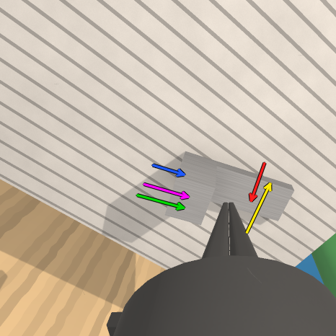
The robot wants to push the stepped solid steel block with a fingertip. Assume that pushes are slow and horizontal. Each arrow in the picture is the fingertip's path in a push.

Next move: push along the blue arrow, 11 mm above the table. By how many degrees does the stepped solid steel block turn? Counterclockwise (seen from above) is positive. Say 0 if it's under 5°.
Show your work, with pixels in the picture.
The push goes from (153, 165) to (183, 174).
In the picture, it goes mostly right.
The center of mass is at (213, 188). Projected to the push's height, it's at (214, 183).
The push's line passes through the center of mass.
Pushing right, through the center of mass, slides it with almost no turn.
Answer: 0
